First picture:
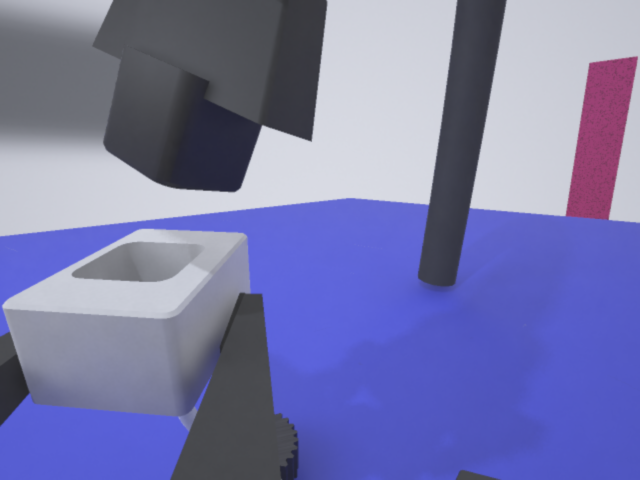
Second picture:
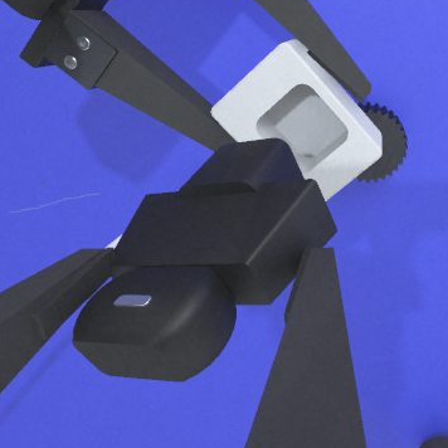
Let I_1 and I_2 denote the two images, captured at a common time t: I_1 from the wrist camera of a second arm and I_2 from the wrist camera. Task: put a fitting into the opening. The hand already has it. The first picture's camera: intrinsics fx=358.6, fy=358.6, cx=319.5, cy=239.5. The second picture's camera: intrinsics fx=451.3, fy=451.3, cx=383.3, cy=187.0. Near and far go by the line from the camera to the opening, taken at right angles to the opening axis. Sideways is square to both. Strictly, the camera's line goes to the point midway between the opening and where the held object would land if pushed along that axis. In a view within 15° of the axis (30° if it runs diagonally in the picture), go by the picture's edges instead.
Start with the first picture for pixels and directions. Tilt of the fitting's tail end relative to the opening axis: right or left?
Right
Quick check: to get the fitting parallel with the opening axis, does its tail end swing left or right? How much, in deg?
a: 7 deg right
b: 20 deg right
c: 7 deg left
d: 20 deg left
d
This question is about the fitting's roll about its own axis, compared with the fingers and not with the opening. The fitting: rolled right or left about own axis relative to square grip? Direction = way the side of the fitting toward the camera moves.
Right
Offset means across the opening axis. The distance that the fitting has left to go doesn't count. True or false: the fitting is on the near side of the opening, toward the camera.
True
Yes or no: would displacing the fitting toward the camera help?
No
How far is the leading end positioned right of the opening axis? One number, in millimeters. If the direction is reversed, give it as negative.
9
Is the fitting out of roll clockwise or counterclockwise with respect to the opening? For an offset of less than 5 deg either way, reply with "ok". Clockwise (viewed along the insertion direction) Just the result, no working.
Clockwise
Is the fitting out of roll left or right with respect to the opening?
Left
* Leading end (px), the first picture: [175, 170]
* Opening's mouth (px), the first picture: [144, 259]
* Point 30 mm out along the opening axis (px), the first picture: [123, 128]
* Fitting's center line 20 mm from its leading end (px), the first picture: [201, 79]
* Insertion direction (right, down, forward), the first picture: [-0.01, 0.94, 0.33]
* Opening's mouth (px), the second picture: [302, 130]
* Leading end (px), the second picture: [266, 173]
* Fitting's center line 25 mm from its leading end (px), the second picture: [222, 233]
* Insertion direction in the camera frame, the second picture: [-0.01, -0.37, 0.93]
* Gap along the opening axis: 21 mm
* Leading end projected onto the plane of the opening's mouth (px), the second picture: [281, 151]
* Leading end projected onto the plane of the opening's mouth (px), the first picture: [186, 259]
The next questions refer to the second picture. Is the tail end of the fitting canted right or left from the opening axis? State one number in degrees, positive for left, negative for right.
14
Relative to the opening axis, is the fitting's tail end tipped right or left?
Left
